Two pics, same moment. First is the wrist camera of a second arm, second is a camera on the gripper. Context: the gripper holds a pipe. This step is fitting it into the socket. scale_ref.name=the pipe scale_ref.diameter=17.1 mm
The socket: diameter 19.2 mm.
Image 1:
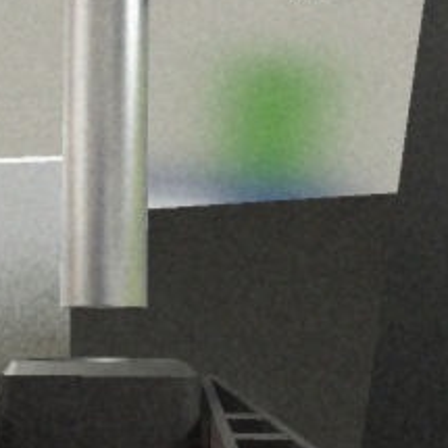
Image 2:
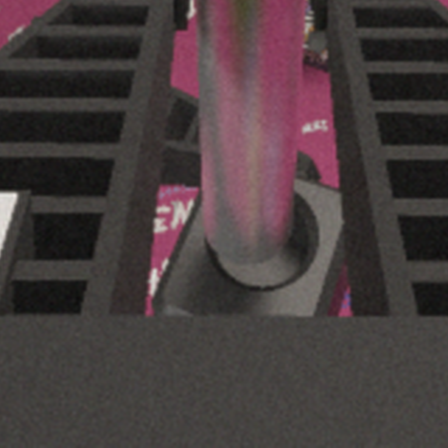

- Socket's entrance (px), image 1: (83, 359)
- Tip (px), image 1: (103, 307)
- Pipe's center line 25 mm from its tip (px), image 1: (105, 181)
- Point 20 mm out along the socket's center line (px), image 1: (84, 259)
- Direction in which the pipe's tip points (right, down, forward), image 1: [-0.01, 1.00, -0.05]
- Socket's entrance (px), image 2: (262, 234)
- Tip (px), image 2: (247, 221)
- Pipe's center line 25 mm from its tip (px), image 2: (248, 150)
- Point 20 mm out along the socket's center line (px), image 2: (263, 180)
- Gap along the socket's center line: 0.0105 m
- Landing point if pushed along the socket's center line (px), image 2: (247, 248)
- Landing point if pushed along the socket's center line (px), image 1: (102, 360)
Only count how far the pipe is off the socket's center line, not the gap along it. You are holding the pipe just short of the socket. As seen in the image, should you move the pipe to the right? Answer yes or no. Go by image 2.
Yes
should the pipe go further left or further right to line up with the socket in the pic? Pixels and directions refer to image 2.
further right
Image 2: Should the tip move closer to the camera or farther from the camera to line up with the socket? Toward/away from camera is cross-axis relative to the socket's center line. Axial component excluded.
Farther
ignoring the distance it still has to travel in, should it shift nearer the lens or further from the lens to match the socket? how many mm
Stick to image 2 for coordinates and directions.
further from the lens, 3.1 mm
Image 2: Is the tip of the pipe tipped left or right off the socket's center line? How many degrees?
0 degrees
